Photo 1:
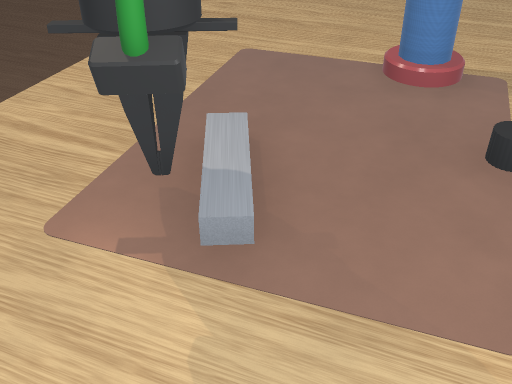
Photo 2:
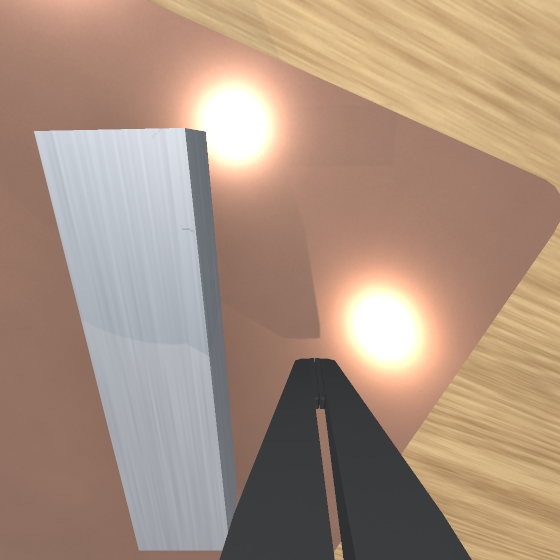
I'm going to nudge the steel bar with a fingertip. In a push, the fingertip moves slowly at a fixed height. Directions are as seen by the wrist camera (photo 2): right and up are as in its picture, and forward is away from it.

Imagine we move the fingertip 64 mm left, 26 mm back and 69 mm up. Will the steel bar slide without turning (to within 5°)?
No.
